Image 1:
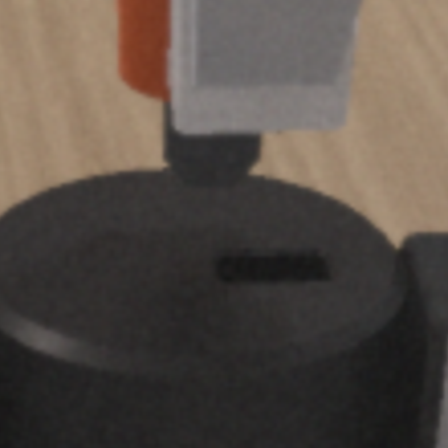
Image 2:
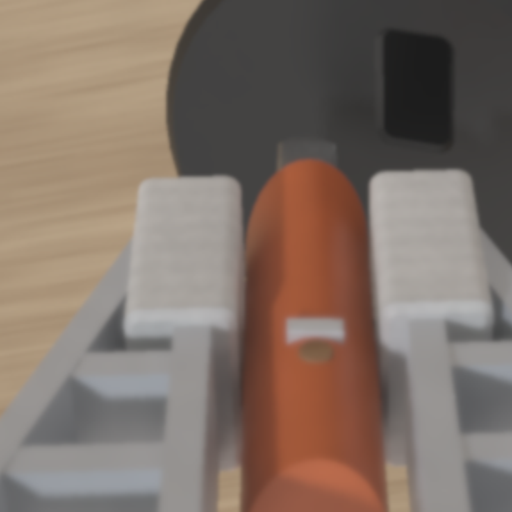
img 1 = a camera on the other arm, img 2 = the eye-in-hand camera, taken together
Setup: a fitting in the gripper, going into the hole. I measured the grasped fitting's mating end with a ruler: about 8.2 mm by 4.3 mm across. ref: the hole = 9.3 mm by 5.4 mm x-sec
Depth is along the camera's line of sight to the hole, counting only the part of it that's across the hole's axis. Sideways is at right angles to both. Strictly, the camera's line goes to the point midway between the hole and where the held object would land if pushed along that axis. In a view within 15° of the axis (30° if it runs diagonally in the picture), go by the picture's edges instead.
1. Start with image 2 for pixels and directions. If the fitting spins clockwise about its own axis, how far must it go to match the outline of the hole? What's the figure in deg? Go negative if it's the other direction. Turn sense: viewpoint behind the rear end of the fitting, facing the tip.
-3
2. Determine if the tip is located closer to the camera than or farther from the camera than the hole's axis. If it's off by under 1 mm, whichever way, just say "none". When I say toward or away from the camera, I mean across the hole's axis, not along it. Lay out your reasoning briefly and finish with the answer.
Image 2: tip at x=304, y=160, hole at x=414, y=91
Image 1: tip at x=209, y=178, hole at x=273, y=265
Let g be the gap along the axis, d the offset away from image 2's camera, and s the offset to the right in image 2
s ≈ -3.8 mm
In image 2 it looks 9.1 mm out along the axis: 0.55 g + 0.84 d + 0.02 s = 9.1
In image 1 it looks 7.2 mm out along the axis: 0.89 g + 0.17 d - 0.42 s = 7.2
Solving: g = 4.8 mm, d = 7.8 mm
Final answer: Farther
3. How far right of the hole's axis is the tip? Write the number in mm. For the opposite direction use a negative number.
-3.8
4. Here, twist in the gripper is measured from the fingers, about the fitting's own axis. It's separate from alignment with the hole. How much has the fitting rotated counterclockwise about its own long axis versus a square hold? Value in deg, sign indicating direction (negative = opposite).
-3
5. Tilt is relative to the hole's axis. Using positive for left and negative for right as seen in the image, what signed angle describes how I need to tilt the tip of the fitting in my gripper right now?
-19°
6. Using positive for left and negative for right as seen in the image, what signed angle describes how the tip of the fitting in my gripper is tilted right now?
19°
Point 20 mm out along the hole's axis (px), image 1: x=283, y=37
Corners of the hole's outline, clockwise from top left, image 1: x=214, y=251, x=323, y=249, x=333, y=278, x=221, y=281
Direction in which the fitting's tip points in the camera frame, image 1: [0.01, 0.67, 0.74]
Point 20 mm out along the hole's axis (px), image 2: x=323, y=225
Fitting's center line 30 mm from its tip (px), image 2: x=311, y=410
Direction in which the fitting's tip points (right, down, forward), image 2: [-0.02, -0.55, 0.84]
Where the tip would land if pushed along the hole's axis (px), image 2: x=326, y=131
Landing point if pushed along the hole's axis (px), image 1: x=208, y=228
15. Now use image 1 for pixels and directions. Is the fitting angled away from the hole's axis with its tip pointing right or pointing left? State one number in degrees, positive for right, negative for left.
-1
